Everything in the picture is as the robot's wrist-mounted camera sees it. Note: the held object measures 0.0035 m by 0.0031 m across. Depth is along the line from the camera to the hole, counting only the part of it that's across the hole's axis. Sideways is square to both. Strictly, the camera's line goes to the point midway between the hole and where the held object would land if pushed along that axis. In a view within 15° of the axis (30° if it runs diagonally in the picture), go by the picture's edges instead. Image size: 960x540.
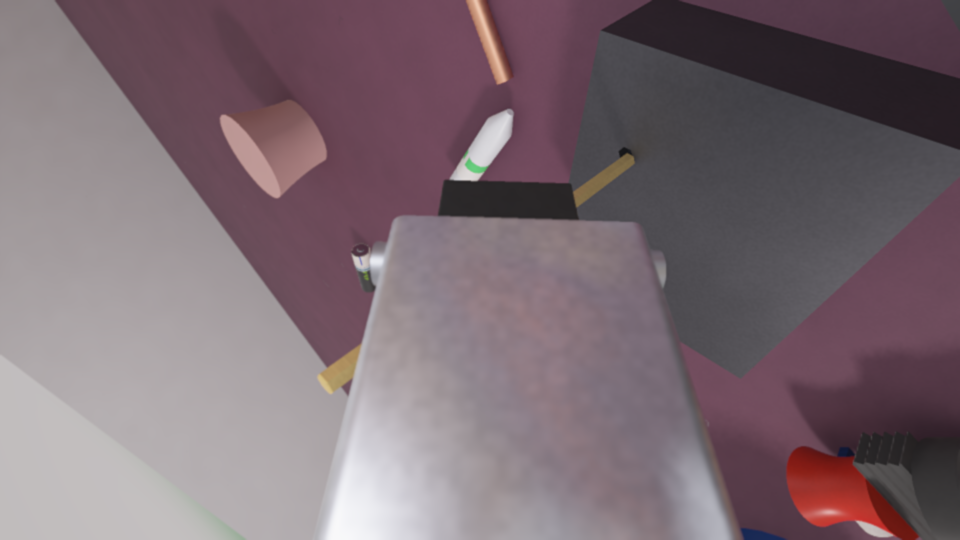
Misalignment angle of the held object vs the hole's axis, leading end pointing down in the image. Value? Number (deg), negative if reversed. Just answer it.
4
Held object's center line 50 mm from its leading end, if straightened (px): [496, 281]
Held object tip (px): [628, 160]
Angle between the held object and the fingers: 41°
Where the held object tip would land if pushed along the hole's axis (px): [629, 159]
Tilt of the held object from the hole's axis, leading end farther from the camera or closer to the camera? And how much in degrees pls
Farther, 5°
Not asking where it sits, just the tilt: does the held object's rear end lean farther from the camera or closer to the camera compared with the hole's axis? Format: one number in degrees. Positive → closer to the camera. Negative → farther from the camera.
5
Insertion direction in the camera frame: [0.65, -0.58, 0.49]
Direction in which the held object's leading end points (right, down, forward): [0.66, -0.50, 0.56]
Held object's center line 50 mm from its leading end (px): [494, 259]
